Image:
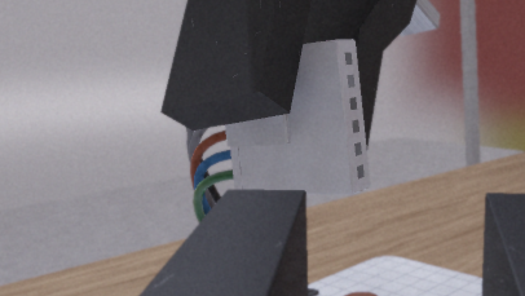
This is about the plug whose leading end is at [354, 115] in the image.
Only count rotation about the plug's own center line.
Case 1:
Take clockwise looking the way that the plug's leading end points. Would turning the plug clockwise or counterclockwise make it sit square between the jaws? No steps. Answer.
counterclockwise
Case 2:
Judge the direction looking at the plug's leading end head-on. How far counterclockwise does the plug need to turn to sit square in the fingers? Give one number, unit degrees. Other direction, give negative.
-31.9
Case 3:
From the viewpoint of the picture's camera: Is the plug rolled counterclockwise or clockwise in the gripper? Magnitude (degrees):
31.9° counterclockwise
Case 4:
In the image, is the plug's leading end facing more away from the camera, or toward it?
toward
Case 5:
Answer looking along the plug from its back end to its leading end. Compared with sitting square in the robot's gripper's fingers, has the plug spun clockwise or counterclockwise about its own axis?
clockwise
